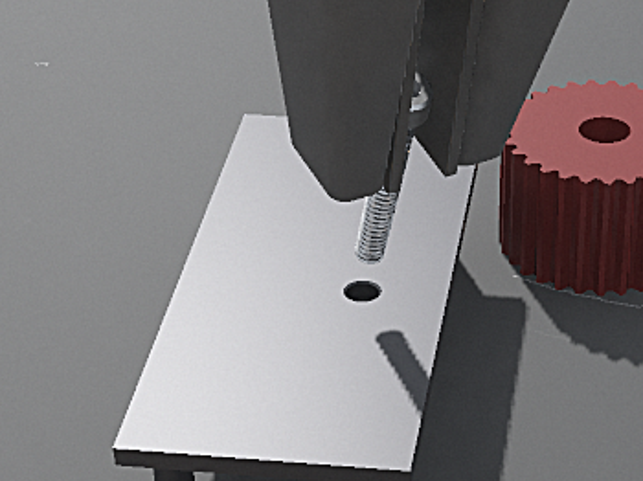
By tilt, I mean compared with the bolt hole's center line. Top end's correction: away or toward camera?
away
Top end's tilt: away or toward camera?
toward
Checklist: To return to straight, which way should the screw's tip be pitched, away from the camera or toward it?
The tip should be pitched 20.0° toward the camera.
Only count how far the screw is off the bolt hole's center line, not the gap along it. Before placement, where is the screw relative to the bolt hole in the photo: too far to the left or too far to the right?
It's too far to the right.
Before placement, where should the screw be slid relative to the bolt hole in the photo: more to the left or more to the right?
It should be slid more to the left.
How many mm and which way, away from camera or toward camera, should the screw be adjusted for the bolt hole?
2.4 mm away from the camera.
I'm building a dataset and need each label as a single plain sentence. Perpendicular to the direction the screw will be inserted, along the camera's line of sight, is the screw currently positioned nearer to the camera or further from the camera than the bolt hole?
It is positioned nearer to the camera.
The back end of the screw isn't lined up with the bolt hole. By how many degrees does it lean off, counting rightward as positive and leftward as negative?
+9.3°
